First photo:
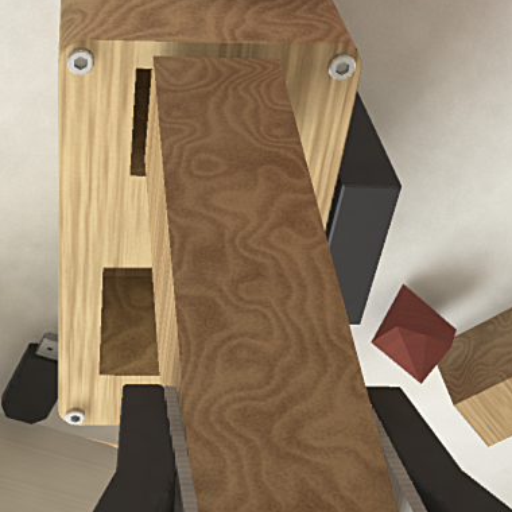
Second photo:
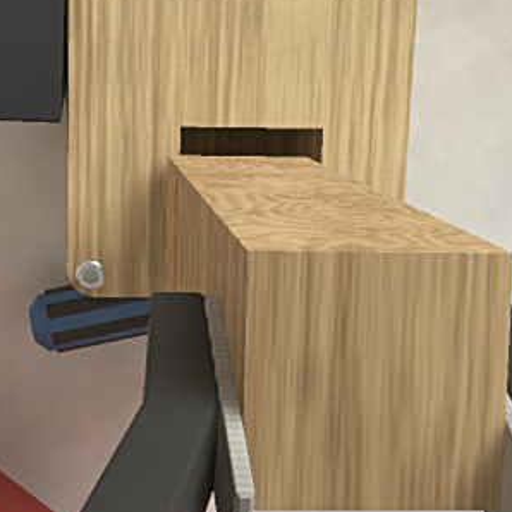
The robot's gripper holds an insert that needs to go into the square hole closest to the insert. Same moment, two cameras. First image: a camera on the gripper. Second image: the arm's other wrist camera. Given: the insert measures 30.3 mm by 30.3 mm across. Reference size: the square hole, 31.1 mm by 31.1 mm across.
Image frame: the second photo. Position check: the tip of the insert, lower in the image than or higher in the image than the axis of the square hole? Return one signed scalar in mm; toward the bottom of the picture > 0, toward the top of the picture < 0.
5.6

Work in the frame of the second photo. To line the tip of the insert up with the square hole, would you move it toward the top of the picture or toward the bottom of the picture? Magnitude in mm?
up, 5.6 mm

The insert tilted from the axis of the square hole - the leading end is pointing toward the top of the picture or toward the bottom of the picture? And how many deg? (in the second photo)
down, 5°

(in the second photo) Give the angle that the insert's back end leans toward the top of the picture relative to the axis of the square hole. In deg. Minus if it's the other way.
5

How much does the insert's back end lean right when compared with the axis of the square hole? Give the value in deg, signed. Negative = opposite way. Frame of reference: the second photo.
0

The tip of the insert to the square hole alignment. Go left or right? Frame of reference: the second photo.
right

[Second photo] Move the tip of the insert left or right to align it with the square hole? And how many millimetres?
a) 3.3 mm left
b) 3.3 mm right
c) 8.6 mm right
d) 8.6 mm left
b

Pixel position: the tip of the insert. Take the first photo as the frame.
(209, 111)

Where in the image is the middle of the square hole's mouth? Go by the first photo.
(193, 125)

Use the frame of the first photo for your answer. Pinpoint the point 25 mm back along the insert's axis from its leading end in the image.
(218, 172)

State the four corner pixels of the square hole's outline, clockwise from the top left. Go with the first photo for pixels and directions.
(135, 68), (262, 70), (246, 177), (129, 176)

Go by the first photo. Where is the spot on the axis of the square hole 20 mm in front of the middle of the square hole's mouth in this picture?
(201, 167)

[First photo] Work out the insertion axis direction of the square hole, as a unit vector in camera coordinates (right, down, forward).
[-0.02, -0.64, 0.76]

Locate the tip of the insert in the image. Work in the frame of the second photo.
(235, 225)

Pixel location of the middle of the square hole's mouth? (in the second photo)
(249, 197)

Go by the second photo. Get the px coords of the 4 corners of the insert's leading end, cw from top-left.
(167, 155), (306, 157), (302, 294), (165, 293)

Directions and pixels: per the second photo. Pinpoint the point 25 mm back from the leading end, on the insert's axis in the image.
(251, 243)

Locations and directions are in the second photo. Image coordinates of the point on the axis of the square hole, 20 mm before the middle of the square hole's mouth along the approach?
(262, 218)

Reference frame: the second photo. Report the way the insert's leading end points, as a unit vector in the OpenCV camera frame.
[-0.04, -0.11, 0.99]

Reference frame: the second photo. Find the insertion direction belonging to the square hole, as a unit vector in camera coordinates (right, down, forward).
[-0.04, -0.19, 0.98]

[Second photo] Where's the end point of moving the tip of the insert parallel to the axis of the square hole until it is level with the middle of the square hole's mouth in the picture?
(234, 222)

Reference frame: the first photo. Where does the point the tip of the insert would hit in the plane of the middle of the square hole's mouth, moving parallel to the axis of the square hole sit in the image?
(208, 105)

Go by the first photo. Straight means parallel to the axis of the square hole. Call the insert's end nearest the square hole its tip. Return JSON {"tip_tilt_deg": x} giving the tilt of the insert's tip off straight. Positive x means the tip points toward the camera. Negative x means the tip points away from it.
{"tip_tilt_deg": 5}

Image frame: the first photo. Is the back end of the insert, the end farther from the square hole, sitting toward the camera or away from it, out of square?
Away from it
